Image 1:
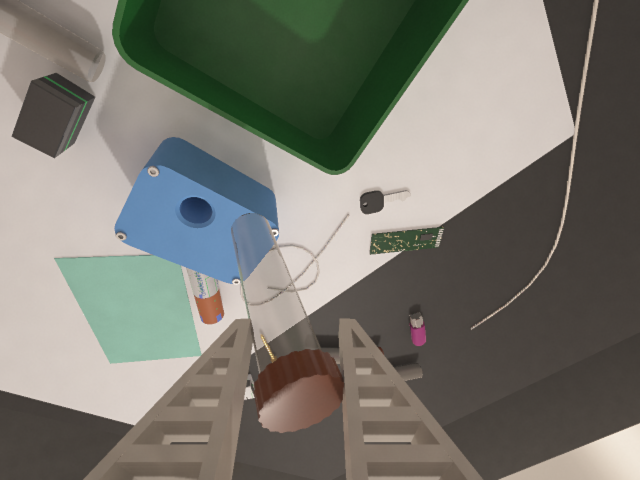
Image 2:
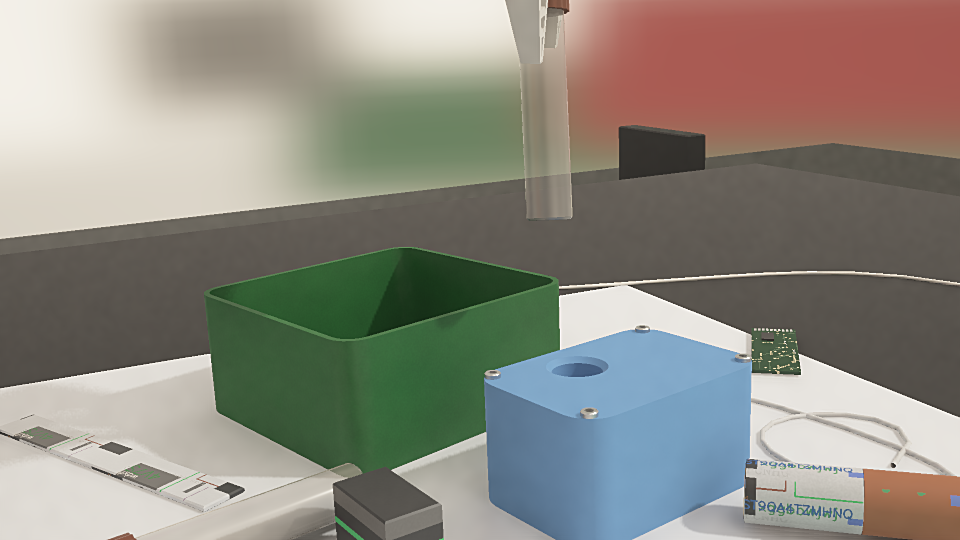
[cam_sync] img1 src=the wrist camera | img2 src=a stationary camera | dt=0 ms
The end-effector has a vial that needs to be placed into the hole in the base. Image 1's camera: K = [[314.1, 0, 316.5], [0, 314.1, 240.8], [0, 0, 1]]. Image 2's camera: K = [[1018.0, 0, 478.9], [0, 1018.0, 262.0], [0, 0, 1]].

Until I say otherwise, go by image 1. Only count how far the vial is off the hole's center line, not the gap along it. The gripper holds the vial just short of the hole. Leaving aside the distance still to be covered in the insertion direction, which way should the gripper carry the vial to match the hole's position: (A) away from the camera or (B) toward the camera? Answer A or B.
A
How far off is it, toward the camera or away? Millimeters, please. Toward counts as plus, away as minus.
+26 mm
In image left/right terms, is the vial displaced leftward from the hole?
No
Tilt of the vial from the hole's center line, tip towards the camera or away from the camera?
away
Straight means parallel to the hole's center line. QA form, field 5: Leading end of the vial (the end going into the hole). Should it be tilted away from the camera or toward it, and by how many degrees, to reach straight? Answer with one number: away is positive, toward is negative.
-6.1°
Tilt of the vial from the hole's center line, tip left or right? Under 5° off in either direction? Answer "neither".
left
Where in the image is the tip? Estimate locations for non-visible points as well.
x=250, y=229
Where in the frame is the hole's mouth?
x=195, y=212
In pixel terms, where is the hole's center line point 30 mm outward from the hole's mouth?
x=186, y=242
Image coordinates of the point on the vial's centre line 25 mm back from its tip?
x=260, y=260
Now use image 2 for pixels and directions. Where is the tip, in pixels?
x=549, y=219
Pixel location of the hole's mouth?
x=577, y=366
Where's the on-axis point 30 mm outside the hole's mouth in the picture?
x=575, y=285
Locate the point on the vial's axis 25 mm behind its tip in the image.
x=546, y=154
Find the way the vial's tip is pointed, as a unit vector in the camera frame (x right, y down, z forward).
[0.05, 1.00, 0.06]
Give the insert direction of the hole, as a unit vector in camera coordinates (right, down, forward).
[0.04, 0.97, 0.23]
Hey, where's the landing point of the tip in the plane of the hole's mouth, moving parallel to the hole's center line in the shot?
x=552, y=335
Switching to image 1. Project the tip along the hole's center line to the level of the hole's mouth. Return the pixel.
x=251, y=184
